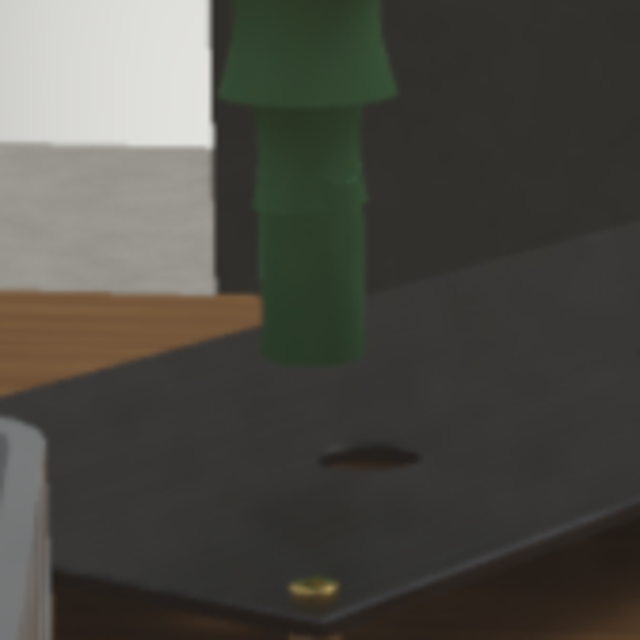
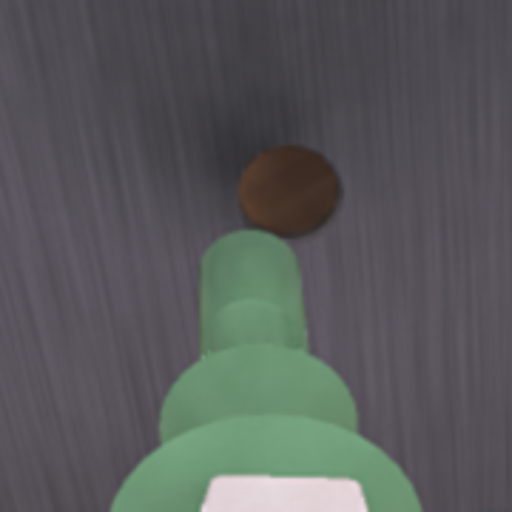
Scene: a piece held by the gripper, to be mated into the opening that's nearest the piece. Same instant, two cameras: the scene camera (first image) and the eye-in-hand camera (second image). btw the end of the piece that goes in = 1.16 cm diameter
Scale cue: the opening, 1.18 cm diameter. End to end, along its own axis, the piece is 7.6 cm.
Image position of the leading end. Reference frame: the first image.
[313, 355]
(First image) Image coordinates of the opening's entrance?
[369, 455]
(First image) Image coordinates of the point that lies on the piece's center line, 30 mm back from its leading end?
[308, 94]
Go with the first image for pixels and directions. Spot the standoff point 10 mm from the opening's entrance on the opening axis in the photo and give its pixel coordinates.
[368, 370]
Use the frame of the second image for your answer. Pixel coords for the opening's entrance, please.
[289, 196]
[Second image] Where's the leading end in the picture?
[249, 273]
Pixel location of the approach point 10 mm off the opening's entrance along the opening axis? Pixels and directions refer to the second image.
[293, 238]
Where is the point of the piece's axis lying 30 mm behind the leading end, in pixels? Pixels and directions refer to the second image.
[258, 427]
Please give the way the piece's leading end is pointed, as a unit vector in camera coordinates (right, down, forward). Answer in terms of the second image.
[-0.07, -0.69, 0.72]
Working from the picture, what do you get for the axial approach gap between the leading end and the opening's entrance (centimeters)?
1.2 cm
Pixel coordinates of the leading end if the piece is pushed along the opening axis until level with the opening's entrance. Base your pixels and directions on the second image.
[246, 223]
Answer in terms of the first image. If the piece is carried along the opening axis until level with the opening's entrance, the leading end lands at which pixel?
[315, 454]
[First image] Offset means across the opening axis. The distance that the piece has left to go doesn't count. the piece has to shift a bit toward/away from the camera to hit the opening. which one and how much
toward, 1 mm
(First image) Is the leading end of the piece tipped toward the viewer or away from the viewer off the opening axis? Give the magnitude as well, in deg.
0°
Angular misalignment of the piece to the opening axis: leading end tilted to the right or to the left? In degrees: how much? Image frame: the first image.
0°
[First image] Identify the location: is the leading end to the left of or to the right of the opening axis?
left
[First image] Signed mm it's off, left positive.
6 mm
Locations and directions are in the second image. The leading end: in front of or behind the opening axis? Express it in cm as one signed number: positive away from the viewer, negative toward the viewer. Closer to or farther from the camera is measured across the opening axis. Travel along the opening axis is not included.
0.3
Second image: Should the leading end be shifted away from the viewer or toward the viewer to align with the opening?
toward
